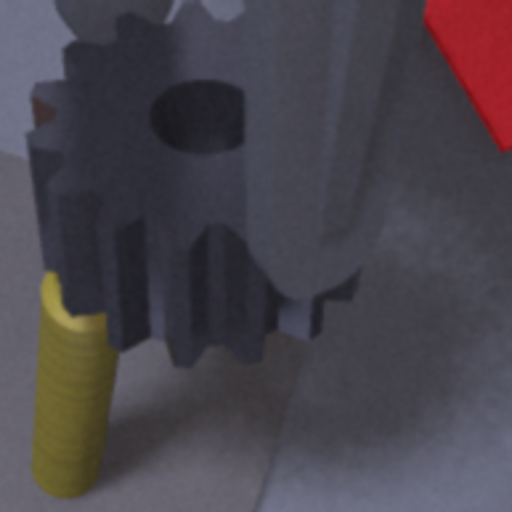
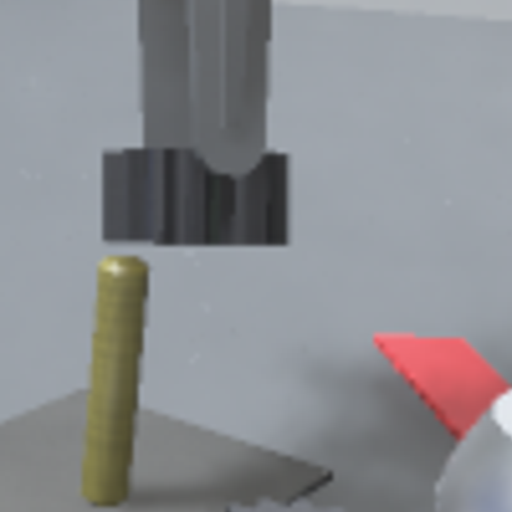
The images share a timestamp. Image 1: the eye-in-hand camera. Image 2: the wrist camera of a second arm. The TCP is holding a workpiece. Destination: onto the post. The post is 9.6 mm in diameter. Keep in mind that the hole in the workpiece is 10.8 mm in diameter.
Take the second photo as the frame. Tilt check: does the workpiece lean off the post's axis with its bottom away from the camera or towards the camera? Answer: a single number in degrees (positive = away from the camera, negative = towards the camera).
-14
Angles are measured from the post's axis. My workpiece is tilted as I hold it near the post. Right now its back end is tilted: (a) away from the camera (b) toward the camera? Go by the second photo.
a
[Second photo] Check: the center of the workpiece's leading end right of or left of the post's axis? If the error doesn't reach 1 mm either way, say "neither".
Right
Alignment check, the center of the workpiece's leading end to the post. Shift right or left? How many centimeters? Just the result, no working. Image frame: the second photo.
Left, 1.29 cm
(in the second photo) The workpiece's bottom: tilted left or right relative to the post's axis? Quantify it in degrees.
Right, 4°
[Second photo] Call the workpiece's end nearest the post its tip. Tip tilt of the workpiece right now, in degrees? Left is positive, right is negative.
-4°
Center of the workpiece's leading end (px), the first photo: (204, 243)
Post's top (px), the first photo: (86, 286)
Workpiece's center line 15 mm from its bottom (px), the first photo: (204, 131)
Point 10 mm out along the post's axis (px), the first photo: (92, 235)
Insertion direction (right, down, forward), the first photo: [-0.14, 0.30, 0.94]
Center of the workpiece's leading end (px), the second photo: (195, 242)
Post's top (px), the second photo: (124, 260)
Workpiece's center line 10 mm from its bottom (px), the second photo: (196, 188)
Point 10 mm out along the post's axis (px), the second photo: (129, 208)
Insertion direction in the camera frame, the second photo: [-0.06, 0.95, 0.32]
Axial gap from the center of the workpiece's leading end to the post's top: 0.46 cm
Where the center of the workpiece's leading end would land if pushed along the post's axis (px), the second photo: (193, 266)
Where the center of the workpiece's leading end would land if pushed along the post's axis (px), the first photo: (199, 265)
